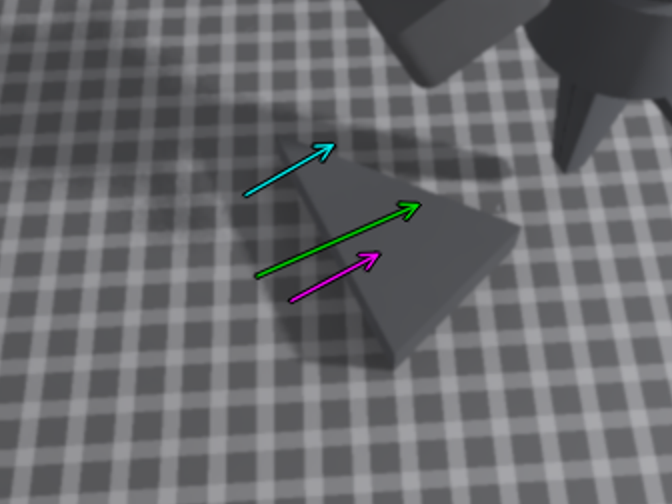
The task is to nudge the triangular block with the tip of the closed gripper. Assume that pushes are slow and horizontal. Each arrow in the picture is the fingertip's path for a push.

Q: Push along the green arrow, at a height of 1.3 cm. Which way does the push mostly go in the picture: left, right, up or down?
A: right

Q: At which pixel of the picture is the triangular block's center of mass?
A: (394, 243)

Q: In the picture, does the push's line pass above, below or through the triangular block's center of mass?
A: Above it

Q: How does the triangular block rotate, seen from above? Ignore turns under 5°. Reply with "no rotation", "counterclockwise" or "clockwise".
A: clockwise
